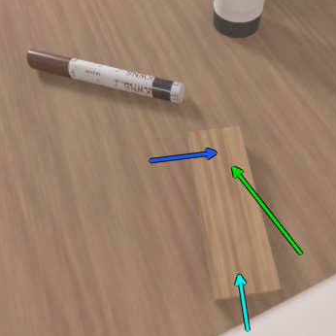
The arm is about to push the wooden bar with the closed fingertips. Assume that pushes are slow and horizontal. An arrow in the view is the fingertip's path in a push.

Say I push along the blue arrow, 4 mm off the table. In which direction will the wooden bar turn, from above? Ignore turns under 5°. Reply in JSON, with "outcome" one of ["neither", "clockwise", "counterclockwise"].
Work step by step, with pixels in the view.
The push goes from (150, 160) to (214, 152).
In the view, it goes mostly right.
The center of mass is at (227, 206).
The push's line passes above the center of mass.
Pushing right, above the center of mass, turns it clockwise.
Answer: {"outcome": "clockwise"}
